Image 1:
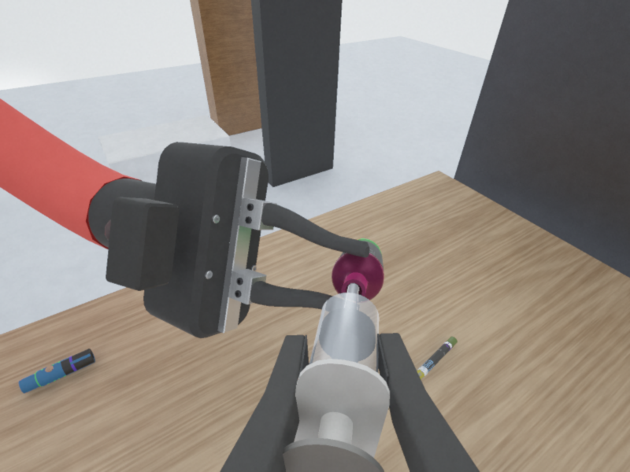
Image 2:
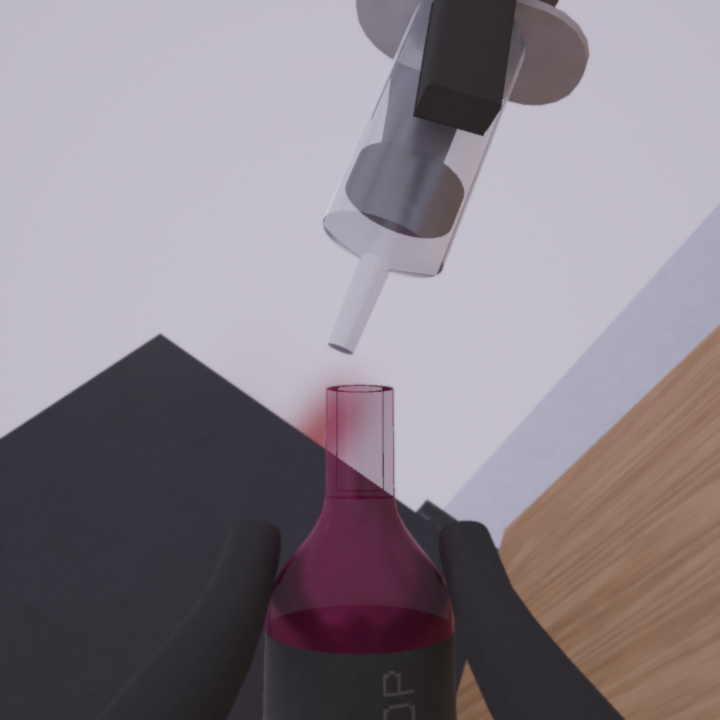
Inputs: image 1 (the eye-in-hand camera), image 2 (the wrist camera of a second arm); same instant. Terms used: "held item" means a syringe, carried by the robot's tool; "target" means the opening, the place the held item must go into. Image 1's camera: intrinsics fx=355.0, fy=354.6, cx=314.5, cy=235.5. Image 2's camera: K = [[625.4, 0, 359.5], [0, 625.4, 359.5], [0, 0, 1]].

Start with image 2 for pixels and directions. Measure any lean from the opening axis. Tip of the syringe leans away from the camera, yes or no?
No
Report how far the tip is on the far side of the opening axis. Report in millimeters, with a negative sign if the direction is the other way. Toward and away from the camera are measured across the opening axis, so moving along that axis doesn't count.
0
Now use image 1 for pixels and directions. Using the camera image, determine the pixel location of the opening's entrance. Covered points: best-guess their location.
(353, 291)
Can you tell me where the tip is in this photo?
(353, 287)
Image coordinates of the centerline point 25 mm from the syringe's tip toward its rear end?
(348, 326)
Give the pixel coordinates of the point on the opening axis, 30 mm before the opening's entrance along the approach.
(348, 310)
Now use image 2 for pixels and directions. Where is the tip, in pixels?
(340, 348)
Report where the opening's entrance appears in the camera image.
(359, 388)
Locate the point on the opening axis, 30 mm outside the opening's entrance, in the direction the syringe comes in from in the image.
(359, 214)
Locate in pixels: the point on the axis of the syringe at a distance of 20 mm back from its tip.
(383, 243)
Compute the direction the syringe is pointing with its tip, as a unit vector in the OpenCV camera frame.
[-0.37, 0.91, -0.20]
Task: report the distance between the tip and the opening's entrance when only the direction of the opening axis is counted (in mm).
7
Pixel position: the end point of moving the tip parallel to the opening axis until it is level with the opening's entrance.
(340, 388)
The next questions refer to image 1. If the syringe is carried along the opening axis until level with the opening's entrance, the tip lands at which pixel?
(354, 284)
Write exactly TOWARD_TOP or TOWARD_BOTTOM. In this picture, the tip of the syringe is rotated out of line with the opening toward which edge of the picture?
TOWARD_TOP
